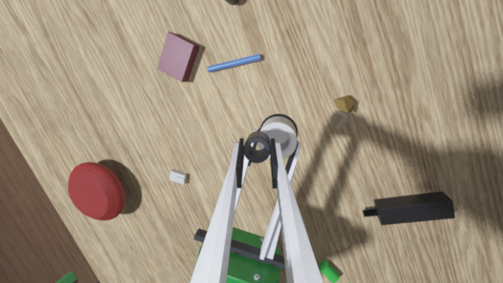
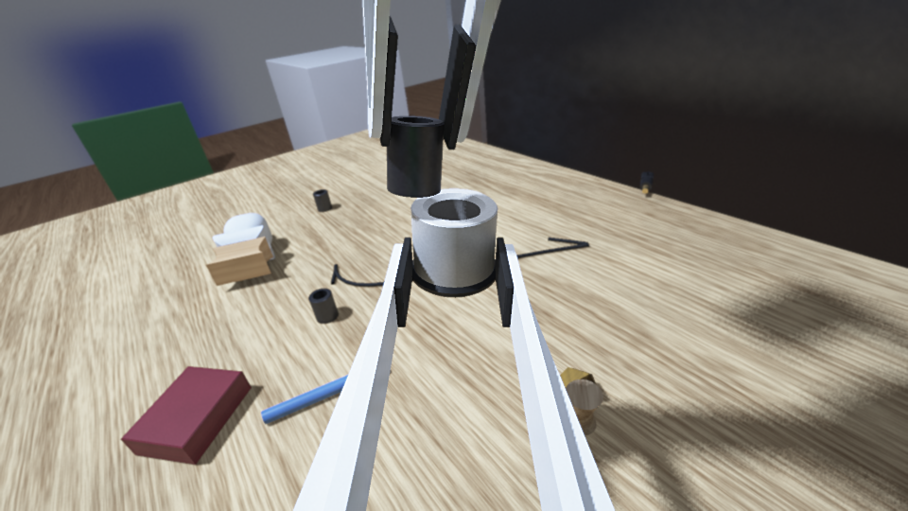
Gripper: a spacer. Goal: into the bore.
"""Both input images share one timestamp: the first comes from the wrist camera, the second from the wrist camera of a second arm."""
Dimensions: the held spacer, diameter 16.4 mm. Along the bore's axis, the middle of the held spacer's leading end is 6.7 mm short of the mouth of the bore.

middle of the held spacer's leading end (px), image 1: (258, 142)
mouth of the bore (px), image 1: (277, 141)
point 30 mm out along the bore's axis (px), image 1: (274, 157)
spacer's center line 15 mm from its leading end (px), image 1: (257, 148)
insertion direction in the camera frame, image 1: [0.15, -0.29, 0.94]
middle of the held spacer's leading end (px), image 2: (414, 189)
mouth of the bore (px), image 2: (454, 205)
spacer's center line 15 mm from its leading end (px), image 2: (415, 138)
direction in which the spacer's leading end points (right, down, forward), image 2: [-0.06, 0.89, 0.44]
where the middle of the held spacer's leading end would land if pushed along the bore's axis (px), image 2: (415, 208)
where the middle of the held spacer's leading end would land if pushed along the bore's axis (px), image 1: (259, 139)
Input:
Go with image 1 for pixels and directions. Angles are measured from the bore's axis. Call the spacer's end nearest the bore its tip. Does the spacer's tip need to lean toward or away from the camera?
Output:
It needs to lean toward the camera.
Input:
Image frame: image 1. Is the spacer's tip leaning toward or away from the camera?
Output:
It's leaning away from the camera.
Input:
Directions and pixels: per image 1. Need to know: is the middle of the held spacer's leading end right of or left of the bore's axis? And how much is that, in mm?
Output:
12.3 mm left
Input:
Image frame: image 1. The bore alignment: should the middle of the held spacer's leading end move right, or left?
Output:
right
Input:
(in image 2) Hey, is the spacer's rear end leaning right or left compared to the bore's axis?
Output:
right
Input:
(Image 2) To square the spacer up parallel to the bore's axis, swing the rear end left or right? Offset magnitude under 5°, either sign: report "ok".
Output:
ok
